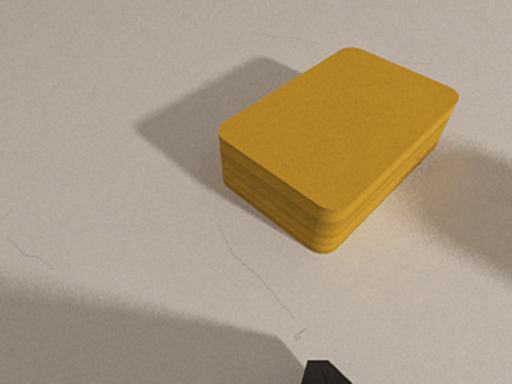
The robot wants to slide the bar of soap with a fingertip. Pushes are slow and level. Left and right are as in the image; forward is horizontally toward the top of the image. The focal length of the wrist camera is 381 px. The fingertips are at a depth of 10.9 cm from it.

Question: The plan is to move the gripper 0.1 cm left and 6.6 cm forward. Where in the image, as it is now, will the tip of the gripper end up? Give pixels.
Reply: (296, 195)

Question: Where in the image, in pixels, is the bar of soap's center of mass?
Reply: (338, 136)

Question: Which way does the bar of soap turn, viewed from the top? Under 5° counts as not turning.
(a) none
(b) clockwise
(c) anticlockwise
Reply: b

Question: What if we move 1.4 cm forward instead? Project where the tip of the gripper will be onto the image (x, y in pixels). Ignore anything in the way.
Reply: (311, 321)

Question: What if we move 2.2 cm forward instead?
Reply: (309, 299)

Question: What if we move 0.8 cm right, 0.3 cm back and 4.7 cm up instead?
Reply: (393, 311)

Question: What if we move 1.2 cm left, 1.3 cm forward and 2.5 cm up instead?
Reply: (277, 288)
